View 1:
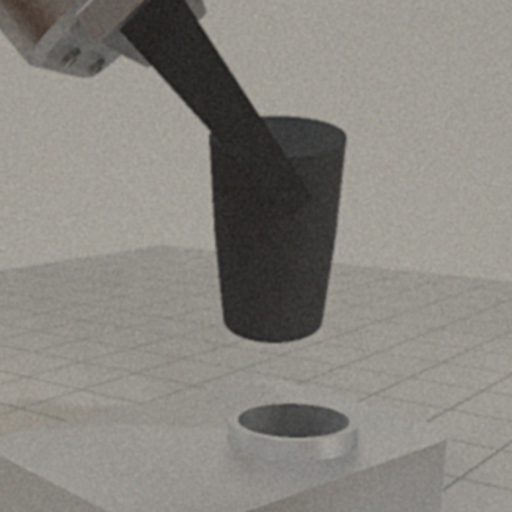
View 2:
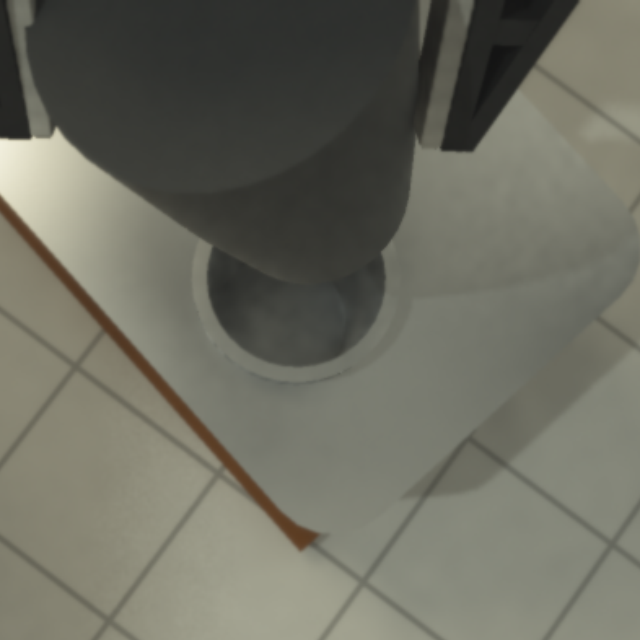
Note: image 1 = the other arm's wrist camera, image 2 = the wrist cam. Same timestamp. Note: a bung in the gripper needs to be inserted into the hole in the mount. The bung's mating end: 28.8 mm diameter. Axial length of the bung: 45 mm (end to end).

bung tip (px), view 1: (272, 319)
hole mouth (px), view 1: (293, 419)
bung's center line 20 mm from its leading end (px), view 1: (274, 242)
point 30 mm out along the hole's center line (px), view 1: (296, 304)
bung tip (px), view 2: (312, 189)
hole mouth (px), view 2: (296, 277)
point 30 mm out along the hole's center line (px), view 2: (316, 226)
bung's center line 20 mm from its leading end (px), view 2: (279, 127)
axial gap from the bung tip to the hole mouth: 0.0264 m
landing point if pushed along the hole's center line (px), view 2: (295, 242)
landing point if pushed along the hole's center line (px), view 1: (270, 419)
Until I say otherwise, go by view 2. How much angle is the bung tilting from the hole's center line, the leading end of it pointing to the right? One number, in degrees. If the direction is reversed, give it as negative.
16
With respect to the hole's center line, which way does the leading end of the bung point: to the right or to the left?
right
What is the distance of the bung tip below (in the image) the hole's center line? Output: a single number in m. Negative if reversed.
-0.0059
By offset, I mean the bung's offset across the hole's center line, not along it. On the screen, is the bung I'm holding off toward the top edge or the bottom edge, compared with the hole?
top
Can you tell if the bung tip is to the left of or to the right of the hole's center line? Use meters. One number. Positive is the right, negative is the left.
-0.0002
